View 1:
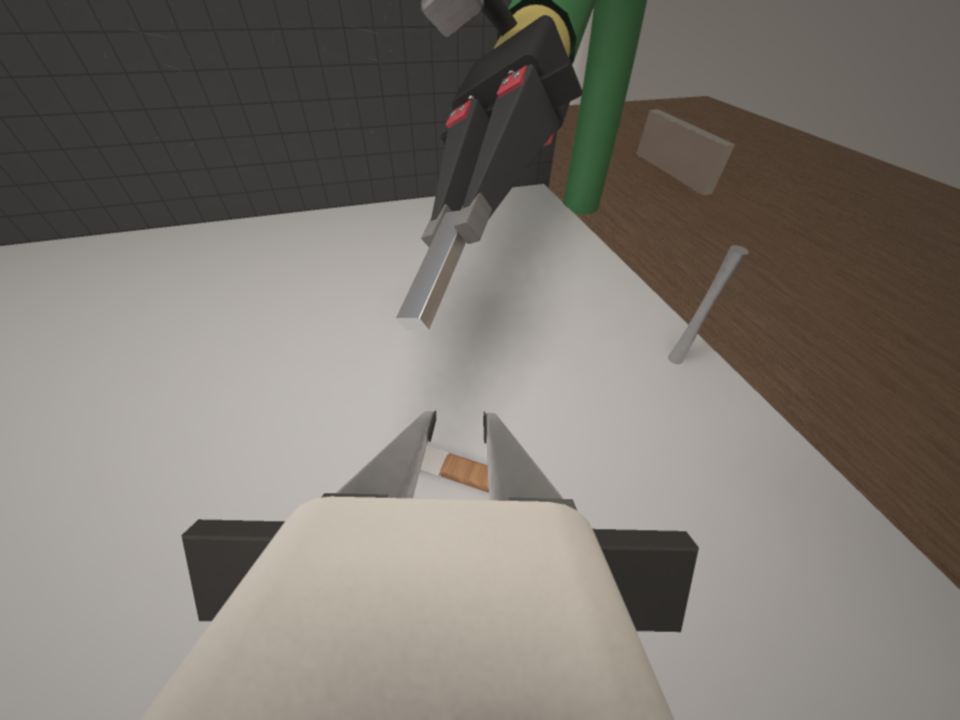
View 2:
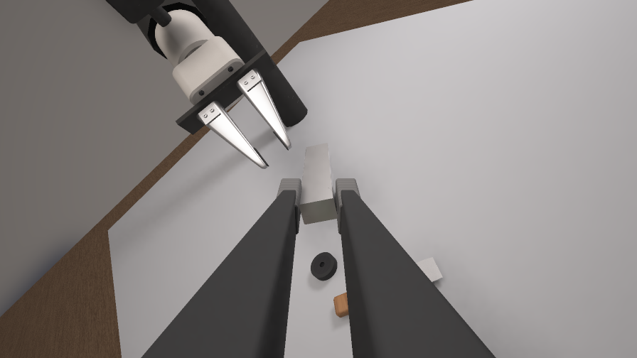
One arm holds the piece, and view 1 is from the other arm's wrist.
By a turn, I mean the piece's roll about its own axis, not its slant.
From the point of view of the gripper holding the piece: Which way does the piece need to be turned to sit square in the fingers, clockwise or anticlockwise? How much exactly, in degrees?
clockwise, 12.5°

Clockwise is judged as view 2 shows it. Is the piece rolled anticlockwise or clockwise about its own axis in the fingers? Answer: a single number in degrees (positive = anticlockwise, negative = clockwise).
12.5

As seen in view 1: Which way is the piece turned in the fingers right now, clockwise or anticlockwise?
clockwise

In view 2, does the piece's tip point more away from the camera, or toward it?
away

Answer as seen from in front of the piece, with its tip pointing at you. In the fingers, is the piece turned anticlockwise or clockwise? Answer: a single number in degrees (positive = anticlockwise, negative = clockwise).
-12.5
